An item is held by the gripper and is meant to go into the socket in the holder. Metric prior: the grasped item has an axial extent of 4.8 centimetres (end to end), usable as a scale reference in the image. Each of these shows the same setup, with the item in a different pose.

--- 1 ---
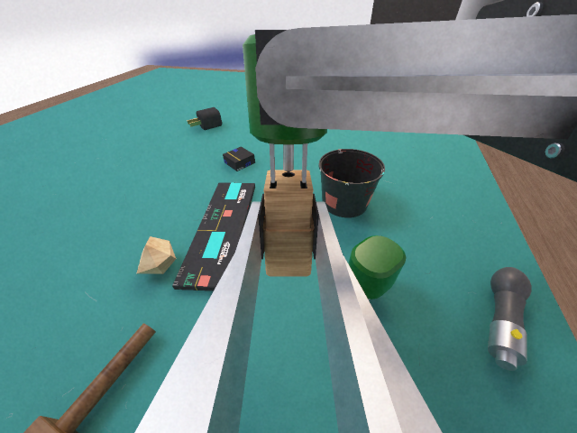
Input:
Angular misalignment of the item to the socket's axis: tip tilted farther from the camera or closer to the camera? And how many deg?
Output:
0 degrees
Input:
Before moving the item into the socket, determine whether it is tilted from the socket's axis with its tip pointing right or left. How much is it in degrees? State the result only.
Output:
0 degrees
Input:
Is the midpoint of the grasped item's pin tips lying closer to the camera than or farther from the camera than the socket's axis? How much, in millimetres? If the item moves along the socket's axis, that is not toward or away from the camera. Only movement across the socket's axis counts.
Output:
0.0 mm
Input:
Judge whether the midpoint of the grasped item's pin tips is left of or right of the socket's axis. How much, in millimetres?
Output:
0.0 mm
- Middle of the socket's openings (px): [288, 179]
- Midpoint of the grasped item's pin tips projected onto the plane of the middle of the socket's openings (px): [288, 179]
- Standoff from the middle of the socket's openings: 2.1 mm

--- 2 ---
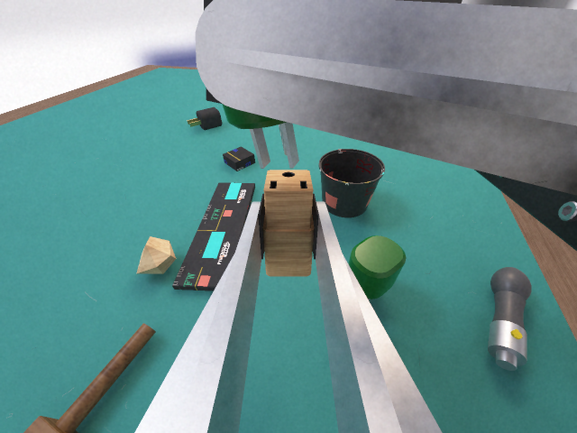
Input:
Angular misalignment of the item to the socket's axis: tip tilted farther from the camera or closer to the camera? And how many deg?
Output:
Farther, 2 degrees
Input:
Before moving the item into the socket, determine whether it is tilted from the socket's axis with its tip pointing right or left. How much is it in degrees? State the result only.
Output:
Right, 11 degrees
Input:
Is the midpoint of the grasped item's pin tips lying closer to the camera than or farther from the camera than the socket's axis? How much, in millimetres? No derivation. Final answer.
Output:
Closer, 2.7 mm
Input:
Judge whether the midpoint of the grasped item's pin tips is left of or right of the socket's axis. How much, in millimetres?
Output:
Left, 1.5 mm
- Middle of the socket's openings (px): [288, 179]
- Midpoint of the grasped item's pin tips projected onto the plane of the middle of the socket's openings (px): [285, 182]
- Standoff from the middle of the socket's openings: 9.9 mm

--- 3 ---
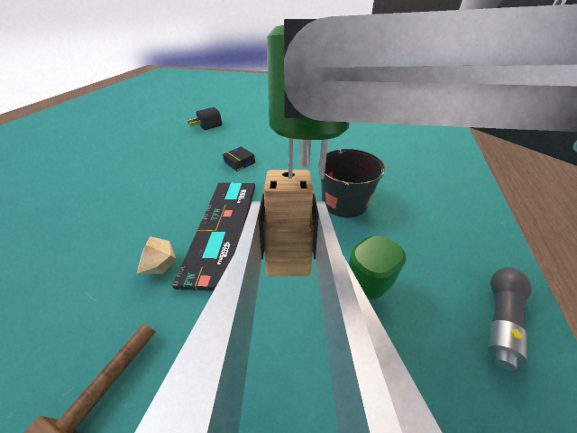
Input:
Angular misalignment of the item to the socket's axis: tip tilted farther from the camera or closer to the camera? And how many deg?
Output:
Farther, 1 degree
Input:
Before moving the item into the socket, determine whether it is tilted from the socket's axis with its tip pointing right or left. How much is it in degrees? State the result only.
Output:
Left, 1 degree
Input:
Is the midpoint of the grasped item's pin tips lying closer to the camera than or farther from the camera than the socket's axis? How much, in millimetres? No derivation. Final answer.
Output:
0.0 mm
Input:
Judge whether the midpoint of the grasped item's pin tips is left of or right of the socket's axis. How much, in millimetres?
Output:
Right, 7.1 mm
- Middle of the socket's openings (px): [288, 179]
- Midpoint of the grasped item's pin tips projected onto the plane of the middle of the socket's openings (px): [304, 179]
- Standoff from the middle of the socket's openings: 4.0 mm
